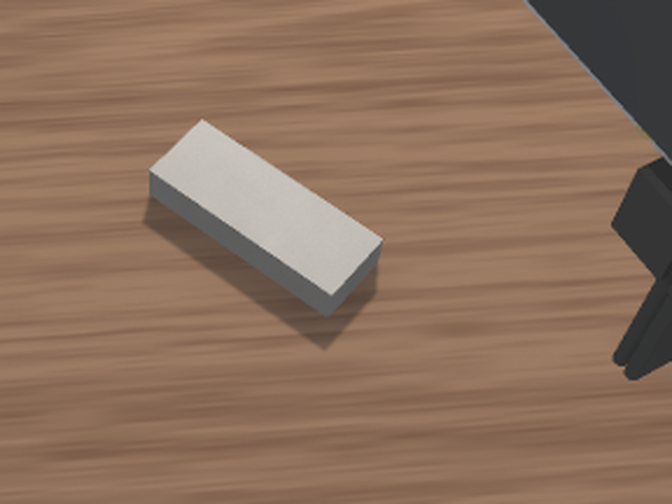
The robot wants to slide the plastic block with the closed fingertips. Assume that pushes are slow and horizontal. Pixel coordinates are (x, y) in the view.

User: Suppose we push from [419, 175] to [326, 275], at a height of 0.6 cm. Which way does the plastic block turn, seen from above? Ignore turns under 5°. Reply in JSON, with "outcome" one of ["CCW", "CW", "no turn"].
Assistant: {"outcome": "CW"}
